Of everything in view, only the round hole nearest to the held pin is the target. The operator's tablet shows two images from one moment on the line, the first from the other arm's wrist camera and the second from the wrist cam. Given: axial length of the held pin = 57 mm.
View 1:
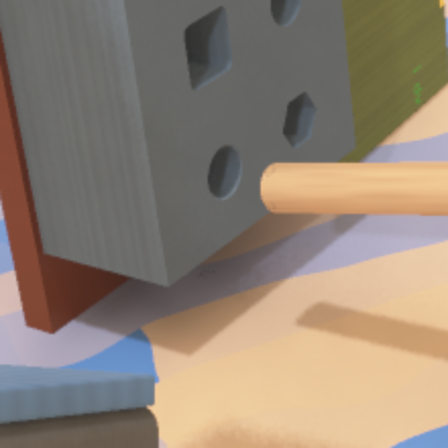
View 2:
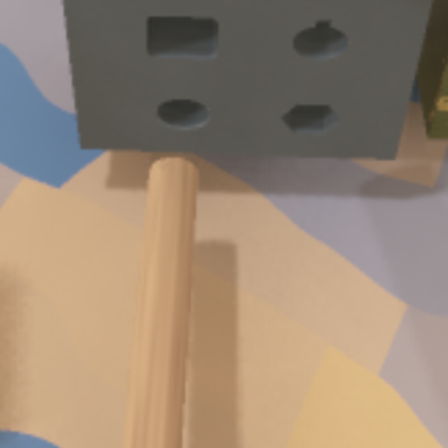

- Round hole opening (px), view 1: (225, 172)
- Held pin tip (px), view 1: (276, 187)
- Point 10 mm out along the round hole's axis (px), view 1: (295, 187)
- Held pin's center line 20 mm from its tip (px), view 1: (423, 188)
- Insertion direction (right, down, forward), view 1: [-0.73, -0.20, 0.66]
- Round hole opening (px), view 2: (182, 114)
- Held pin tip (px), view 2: (173, 173)
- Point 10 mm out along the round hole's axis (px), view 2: (177, 191)
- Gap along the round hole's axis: 7.7 mm
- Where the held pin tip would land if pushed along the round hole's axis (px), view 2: (178, 115)
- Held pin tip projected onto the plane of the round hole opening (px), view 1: (222, 176)

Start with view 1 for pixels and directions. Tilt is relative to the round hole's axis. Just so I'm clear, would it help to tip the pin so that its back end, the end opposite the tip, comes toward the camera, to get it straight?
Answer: No

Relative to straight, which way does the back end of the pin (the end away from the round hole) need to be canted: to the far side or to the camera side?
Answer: Far side

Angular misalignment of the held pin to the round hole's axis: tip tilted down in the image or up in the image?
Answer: Down

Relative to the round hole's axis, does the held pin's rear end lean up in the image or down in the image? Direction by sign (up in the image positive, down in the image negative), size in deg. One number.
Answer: 9

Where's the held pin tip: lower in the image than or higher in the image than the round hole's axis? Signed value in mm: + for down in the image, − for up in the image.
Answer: 0.5

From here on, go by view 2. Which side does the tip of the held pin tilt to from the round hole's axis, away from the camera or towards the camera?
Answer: Away

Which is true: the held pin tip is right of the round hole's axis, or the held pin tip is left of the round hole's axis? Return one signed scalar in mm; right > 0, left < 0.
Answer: -0.6

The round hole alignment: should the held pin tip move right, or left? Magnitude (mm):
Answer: Right, 0.6 mm
